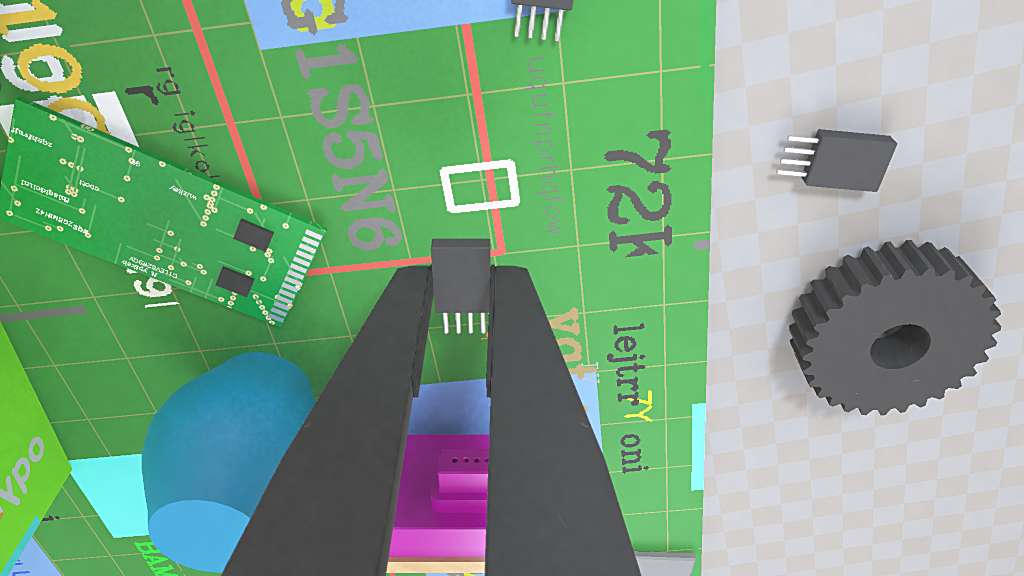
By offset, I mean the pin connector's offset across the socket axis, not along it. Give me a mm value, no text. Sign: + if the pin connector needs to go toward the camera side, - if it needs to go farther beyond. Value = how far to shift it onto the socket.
2.0

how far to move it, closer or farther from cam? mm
closer, 2.0 mm

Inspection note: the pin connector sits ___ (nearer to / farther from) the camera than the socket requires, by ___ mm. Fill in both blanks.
Farther from, 2.0 mm
